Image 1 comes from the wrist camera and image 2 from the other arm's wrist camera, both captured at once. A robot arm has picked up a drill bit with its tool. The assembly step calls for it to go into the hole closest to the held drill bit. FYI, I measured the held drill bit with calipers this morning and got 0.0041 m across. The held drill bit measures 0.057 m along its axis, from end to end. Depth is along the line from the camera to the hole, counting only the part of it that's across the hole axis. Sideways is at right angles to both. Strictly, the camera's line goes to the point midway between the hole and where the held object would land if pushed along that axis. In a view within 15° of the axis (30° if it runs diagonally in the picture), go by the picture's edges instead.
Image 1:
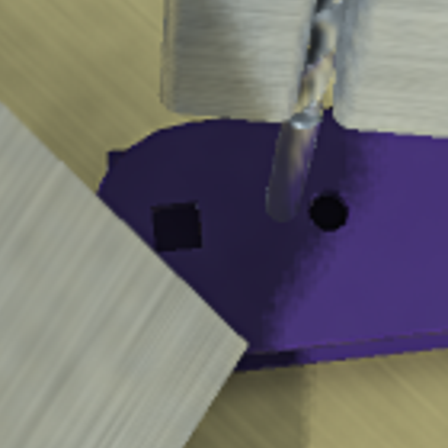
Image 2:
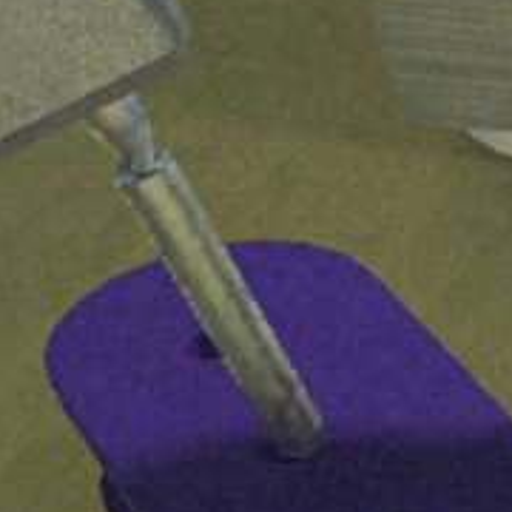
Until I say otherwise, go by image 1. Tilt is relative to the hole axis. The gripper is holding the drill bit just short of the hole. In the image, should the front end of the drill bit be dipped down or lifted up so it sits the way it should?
up
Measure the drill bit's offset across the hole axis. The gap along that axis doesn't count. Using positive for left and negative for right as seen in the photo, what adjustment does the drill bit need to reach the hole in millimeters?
-6.1 mm
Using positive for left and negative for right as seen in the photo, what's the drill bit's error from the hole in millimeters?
+6.1 mm
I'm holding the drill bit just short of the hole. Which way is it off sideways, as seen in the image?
Left.
